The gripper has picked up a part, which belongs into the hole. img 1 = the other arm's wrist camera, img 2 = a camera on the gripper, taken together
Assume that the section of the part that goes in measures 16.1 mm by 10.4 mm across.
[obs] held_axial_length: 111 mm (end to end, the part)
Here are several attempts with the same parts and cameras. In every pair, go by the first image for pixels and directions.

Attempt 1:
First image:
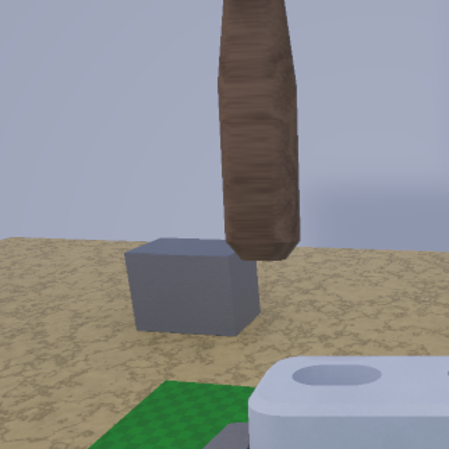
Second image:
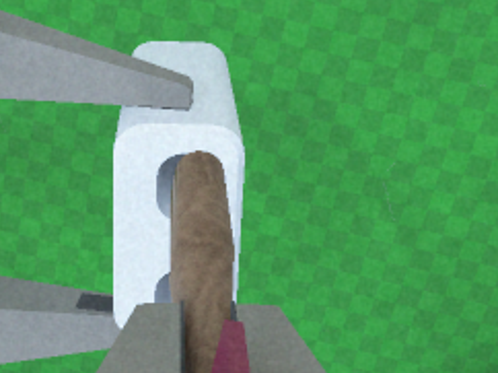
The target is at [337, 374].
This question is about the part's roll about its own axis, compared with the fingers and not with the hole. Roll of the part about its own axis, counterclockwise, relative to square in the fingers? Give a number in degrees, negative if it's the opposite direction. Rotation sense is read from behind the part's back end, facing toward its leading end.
-10

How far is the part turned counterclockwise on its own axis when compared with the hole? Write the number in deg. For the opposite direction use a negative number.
-10

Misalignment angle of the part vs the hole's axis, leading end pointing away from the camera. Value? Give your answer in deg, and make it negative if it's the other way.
0

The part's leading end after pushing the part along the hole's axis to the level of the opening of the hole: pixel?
[268, 371]

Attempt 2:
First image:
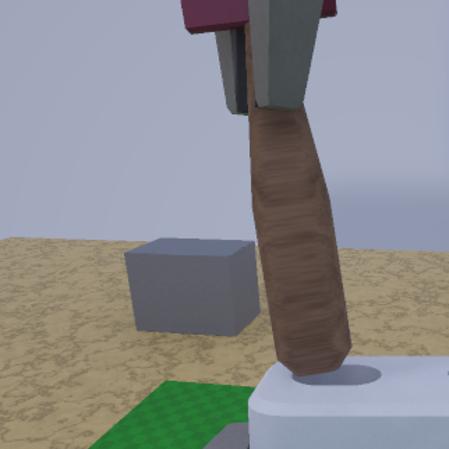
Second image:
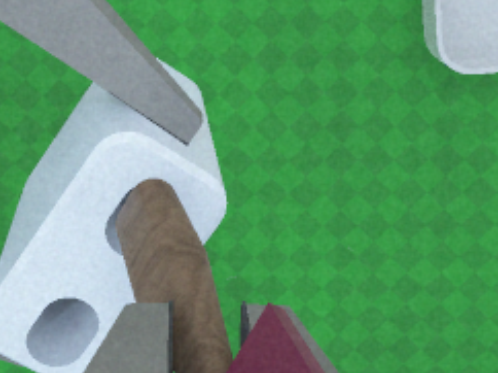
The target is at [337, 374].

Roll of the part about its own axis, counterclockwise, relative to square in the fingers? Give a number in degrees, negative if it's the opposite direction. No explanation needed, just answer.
-29

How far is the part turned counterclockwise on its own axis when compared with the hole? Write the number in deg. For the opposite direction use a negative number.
4

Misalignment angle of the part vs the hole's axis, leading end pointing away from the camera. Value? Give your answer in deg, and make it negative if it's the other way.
-5

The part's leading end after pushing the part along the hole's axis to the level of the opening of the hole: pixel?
[317, 378]

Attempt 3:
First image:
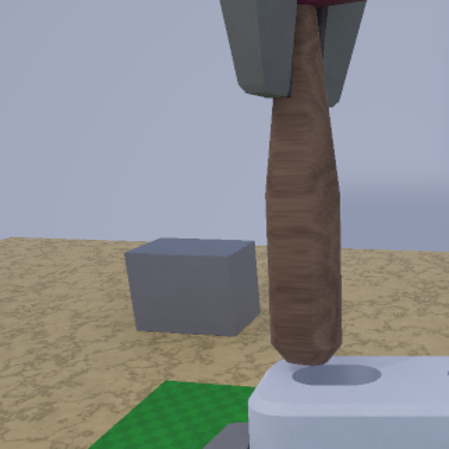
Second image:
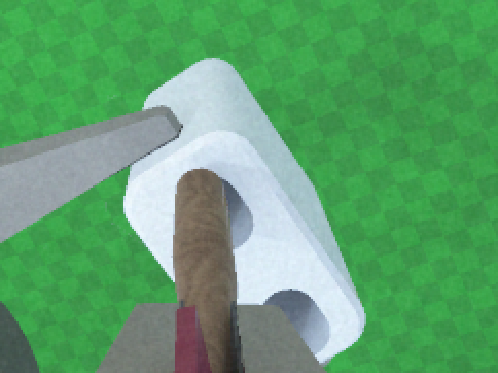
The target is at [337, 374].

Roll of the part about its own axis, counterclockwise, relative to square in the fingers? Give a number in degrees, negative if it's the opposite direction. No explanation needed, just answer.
14

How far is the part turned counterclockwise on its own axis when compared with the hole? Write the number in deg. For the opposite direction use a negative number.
-22

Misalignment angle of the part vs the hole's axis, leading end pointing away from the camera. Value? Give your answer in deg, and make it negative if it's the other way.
0

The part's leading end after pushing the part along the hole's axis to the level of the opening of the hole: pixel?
[307, 373]

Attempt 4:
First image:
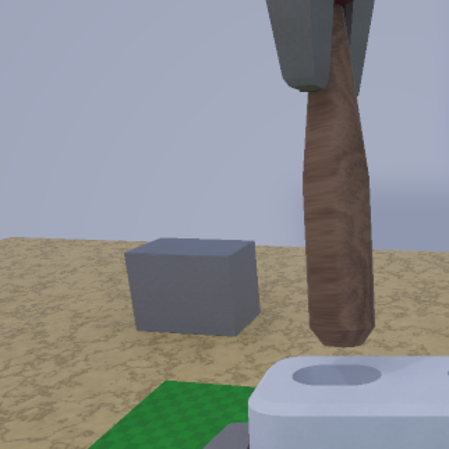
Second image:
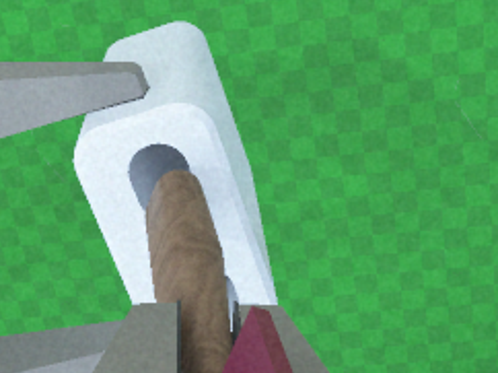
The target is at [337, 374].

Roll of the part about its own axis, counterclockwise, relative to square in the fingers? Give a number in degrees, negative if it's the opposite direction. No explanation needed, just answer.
-20

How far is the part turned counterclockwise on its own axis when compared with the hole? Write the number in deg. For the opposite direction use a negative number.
-41

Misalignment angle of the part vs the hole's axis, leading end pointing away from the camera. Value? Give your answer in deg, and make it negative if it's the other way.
-7

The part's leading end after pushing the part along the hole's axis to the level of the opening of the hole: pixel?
[343, 371]

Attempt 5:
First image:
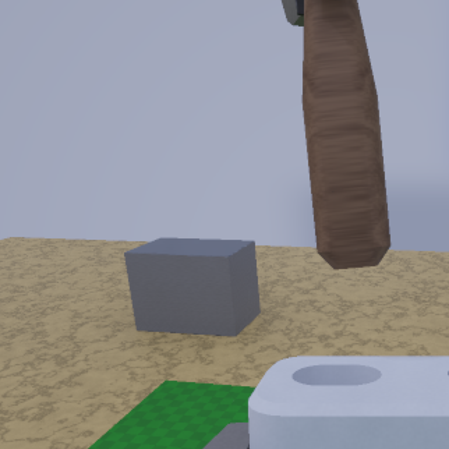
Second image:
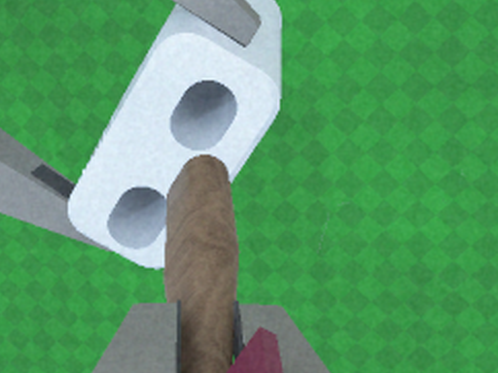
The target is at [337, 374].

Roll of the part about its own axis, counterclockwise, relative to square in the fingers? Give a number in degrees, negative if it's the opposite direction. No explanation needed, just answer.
-29

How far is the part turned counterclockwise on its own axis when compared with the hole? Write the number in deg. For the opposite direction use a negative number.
-1

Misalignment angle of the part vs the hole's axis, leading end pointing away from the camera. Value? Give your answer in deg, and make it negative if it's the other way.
-5

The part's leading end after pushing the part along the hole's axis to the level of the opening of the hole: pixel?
[356, 369]
